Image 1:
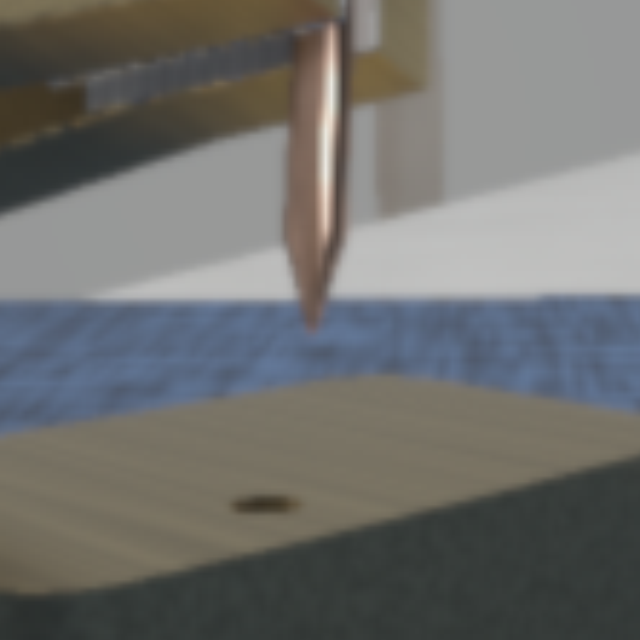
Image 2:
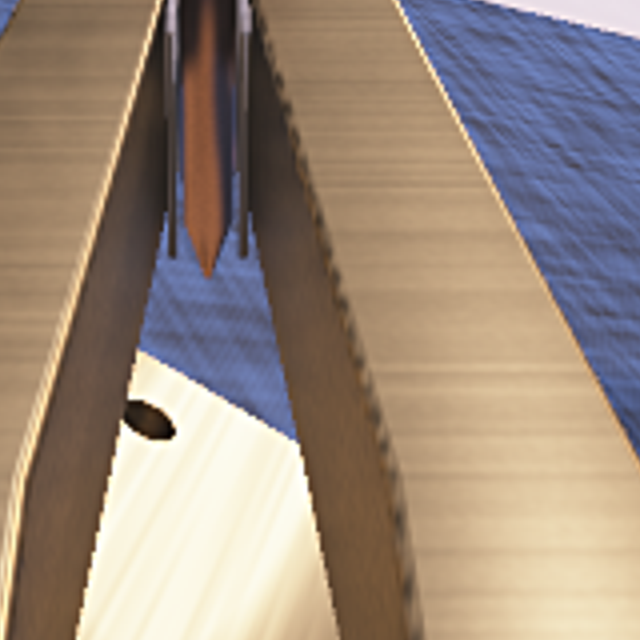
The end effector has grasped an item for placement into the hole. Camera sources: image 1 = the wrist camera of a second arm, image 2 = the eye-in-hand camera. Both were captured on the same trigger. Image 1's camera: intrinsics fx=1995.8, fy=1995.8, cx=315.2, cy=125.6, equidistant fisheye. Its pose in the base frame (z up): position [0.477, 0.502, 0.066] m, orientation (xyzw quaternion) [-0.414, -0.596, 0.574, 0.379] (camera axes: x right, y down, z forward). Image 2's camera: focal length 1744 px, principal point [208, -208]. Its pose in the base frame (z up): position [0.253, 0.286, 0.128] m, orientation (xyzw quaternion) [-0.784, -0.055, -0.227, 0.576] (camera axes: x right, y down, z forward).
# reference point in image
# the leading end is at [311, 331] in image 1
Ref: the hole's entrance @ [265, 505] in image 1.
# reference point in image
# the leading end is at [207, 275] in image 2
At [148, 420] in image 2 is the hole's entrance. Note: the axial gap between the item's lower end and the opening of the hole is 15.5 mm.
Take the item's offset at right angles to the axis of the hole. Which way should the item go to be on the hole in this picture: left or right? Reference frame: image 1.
left

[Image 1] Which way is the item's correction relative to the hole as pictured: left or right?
Left

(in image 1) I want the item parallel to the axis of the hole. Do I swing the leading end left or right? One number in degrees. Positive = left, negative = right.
-4

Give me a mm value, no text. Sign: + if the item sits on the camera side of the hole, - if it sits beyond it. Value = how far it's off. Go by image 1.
2.6

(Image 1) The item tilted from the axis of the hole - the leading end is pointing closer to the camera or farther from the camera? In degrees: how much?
27° closer
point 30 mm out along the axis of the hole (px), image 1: [256, 157]
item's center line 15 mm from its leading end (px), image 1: [318, 165]
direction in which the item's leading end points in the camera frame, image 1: [-0.04, 0.92, -0.40]
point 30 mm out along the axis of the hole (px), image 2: [269, 185]
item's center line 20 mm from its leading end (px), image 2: [207, 122]
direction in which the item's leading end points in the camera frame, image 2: [0.00, 0.90, 0.44]
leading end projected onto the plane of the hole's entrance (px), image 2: [148, 391]
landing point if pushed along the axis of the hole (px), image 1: [315, 511]

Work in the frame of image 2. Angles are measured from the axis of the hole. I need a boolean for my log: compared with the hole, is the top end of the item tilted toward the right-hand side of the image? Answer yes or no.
no

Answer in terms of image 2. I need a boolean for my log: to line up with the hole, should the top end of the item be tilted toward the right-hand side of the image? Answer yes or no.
yes
